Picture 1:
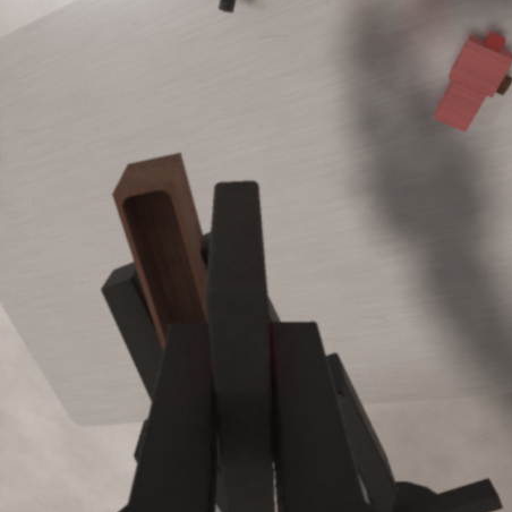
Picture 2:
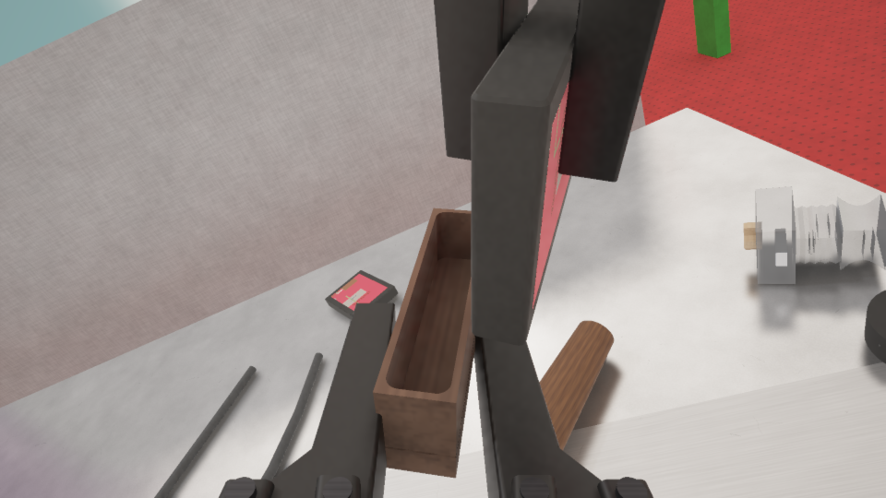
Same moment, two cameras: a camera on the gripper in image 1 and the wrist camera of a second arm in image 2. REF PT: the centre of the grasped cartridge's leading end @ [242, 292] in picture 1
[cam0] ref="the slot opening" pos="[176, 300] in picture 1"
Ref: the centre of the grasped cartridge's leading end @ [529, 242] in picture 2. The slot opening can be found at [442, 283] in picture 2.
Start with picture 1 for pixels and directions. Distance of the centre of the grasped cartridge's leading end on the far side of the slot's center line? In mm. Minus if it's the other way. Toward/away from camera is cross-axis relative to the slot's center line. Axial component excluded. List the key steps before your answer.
Picture 1: leading end at [242, 292], slot at [176, 300]
Picture 2: leading end at [529, 242], slot at [442, 283]
Let g be the gap along the axis, d the offset away from picture 1's camera, and s the offset to the right in picture 1
s ≈ 16.6 mm
In picture 1 it looks -4.4 mm out along the axis: 0.5 g + 0.86 d - 0.09 s = -4.4
In picture 2 it looks 8.6 mm out along the axis: 0.76 g - 0.57 d - 0.3 s = 8.6
Solving: g = 10.7 mm, d = -9.6 mm
Answer: -9.6

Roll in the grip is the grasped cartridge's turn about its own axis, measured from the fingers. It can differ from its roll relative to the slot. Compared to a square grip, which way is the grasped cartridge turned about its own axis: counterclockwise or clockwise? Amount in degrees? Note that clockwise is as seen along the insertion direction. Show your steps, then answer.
Across its leading end, its midline runs from [224, 293] to [260, 291]
Square in the fingers, that would run from [224, 292] to [260, 292]
So it's rolled about 2° counterclockwise
Answer: 2 degrees counterclockwise

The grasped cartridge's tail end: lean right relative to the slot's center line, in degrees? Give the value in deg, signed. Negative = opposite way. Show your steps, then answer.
Leading end at [242, 292]
30 mm back along its center line: [243, 372]
If it were straight, that would be at [244, 364]
The difference has a component of 0.7 px right
At about 4.97 px/mm, that's 0.7 / 4.97 = 0.1 mm
Its tail end leans asin(0.1 / 30) = 0° that way
Answer: 0

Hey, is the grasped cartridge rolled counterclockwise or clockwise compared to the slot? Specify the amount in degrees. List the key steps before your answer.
Across its leading end, its midline runs from [224, 293] to [260, 291]
Matched to the slot, that would run from [224, 296] to [260, 289]
So it's rolled about 10° clockwise
Answer: 10 degrees clockwise

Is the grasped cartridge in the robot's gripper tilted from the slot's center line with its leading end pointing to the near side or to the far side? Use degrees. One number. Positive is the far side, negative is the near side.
-3
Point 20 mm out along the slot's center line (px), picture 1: [169, 341]
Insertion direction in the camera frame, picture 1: [0.00, -0.43, 0.90]
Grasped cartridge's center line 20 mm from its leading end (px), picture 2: [537, 161]
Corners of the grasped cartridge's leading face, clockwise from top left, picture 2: [534, 172], [569, 177], [522, 346], [473, 335]
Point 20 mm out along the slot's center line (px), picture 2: [440, 209]
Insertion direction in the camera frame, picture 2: [0.02, 0.80, 0.60]
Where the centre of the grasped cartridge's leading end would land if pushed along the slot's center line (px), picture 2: [525, 280]
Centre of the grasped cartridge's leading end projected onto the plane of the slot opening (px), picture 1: [242, 272]

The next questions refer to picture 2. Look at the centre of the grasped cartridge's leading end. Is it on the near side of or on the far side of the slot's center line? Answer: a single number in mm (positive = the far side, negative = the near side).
2.8
